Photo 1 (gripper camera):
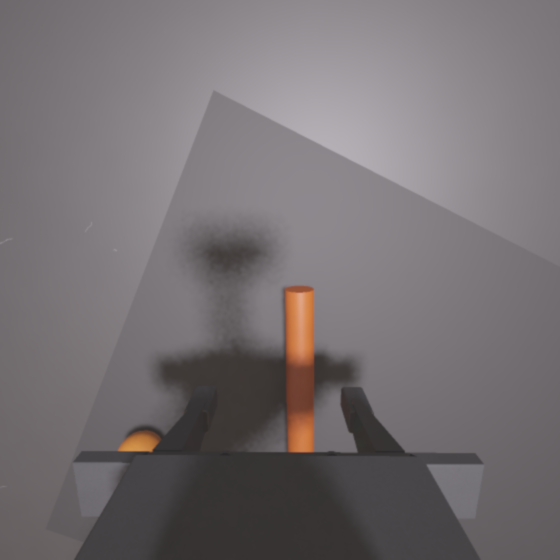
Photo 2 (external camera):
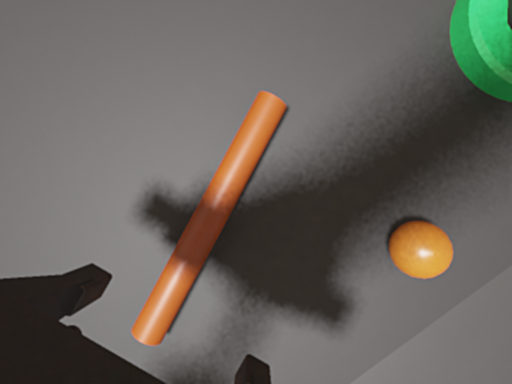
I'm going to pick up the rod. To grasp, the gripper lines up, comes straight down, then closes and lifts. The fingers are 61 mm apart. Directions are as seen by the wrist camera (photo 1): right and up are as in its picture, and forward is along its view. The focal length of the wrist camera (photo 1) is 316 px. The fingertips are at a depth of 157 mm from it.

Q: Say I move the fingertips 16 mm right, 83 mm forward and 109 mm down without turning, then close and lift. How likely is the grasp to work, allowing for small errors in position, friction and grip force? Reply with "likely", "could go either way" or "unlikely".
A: unlikely

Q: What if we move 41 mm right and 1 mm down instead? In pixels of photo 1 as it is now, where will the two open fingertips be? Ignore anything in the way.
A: (299, 398) and (422, 398)

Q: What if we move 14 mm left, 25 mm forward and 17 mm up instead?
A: (201, 350) and (306, 350)

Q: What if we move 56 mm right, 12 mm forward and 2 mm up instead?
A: (326, 384) and (440, 384)

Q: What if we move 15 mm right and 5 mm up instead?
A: (247, 386) and (370, 386)

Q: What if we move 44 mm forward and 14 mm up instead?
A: (231, 348) and (327, 348)

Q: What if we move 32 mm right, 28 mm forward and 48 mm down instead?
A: (281, 460) and (385, 460)

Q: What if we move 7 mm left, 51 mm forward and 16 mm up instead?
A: (222, 343) and (315, 343)

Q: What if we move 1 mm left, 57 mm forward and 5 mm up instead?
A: (233, 358) and (323, 358)
